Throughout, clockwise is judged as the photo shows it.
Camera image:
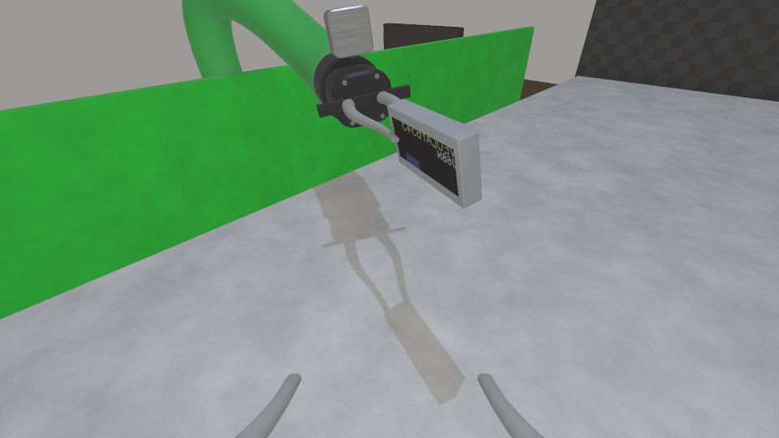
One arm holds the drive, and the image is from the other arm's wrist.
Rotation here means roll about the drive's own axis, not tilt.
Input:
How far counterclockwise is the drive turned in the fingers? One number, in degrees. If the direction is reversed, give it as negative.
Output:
6

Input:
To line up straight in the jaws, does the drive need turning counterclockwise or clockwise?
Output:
Clockwise
